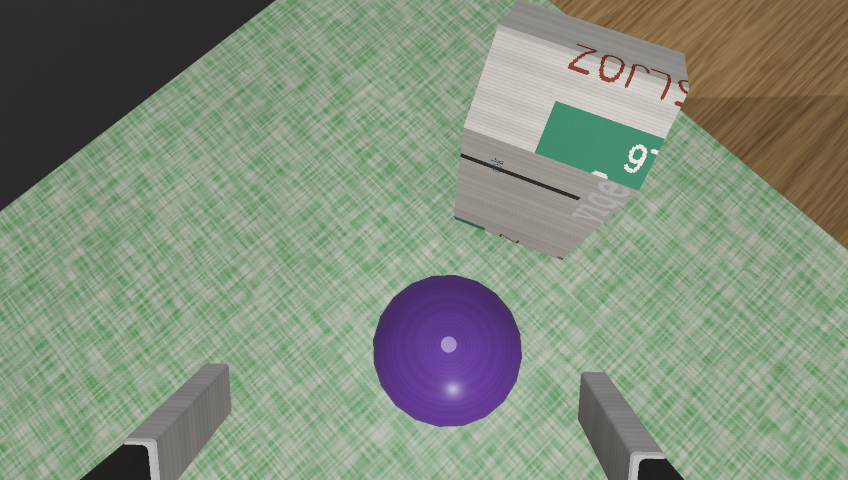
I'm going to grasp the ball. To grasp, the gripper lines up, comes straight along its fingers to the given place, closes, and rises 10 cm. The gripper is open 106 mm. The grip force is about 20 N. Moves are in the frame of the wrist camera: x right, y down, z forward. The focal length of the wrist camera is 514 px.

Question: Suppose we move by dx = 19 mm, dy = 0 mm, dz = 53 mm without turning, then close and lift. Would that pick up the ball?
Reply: Yes

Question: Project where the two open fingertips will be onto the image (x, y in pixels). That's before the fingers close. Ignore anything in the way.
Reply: [326, 349] and [586, 355]

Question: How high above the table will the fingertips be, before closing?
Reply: 41 mm

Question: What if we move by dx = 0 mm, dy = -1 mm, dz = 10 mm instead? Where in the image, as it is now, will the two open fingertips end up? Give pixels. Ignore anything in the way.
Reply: [242, 374] and [569, 382]

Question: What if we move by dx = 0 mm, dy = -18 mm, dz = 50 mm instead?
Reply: [277, 307] and [541, 312]

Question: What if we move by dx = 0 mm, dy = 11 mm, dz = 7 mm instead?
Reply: [238, 416] and [572, 425]
